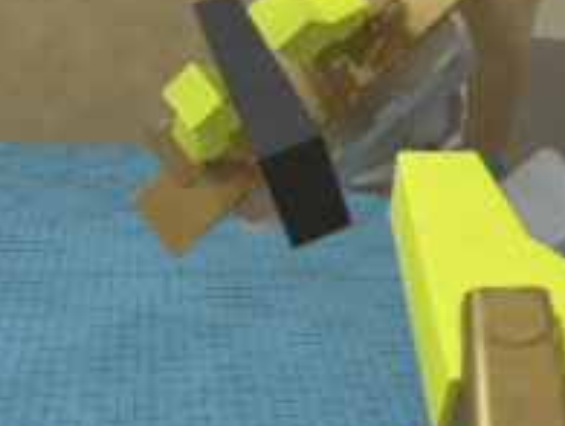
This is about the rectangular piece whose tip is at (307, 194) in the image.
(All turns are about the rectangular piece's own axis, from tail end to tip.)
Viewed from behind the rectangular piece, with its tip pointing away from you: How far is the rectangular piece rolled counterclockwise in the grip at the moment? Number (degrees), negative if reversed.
24
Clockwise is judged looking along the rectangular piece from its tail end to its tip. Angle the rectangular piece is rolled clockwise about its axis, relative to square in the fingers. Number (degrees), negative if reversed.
-24
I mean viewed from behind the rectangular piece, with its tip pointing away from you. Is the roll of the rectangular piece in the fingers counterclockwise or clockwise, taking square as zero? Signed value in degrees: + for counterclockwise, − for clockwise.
24
